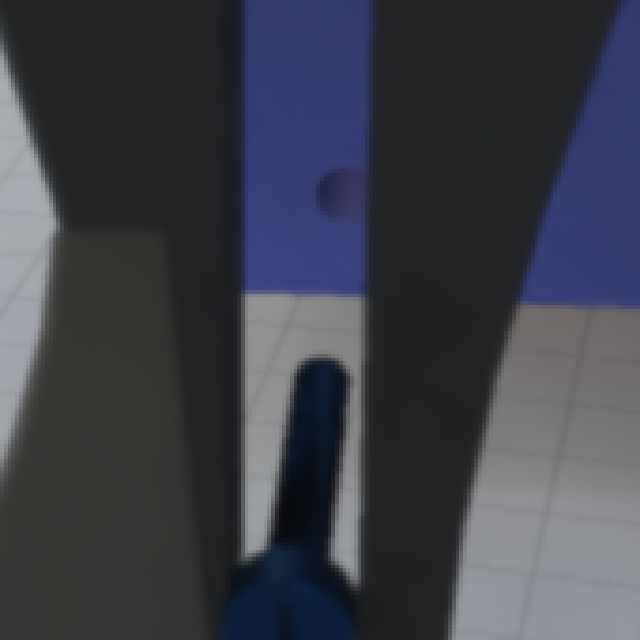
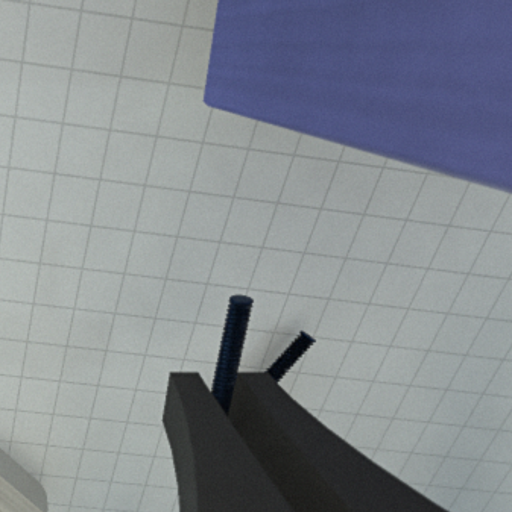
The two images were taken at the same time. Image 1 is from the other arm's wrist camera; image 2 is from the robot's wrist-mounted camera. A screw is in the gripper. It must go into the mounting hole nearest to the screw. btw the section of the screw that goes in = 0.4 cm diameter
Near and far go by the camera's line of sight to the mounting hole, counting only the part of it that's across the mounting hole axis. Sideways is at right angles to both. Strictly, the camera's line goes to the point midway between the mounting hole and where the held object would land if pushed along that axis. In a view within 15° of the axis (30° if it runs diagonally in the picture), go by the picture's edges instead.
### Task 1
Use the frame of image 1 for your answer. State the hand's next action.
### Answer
It's lined up and straight, so push it straight in.
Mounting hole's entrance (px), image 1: x=347, y=196
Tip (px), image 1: x=322, y=380
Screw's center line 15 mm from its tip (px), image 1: x=305, y=502
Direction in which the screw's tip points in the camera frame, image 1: [0.17, -0.50, 0.85]
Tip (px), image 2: x=241, y=298
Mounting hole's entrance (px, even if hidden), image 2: x=280, y=110
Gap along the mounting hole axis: 28 mm
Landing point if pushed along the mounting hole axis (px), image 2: x=280, y=110
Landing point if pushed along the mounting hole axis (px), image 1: x=346, y=196
